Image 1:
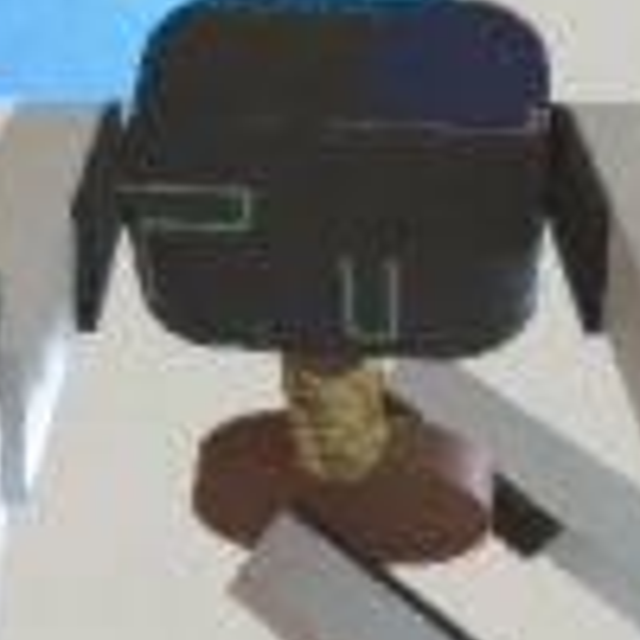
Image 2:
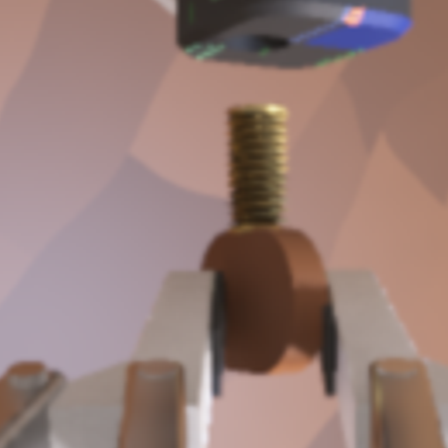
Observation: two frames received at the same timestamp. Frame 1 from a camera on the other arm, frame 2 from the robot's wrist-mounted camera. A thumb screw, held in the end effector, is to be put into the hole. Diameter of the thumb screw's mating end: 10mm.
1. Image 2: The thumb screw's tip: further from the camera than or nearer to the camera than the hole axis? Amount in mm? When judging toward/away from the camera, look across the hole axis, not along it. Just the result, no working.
0.0 mm
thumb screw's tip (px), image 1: (328, 337)
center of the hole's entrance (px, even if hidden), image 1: (323, 274)
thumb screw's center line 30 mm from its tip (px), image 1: (342, 490)
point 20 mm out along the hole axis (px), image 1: (333, 391)
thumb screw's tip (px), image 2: (256, 109)
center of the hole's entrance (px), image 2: (256, 43)
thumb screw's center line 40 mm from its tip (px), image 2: (258, 365)
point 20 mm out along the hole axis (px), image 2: (256, 171)
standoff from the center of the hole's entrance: 10.3 mm
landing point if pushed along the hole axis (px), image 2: (256, 43)
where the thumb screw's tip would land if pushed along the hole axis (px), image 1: (323, 274)
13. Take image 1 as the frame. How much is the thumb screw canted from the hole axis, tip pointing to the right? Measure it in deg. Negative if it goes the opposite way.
-0.2
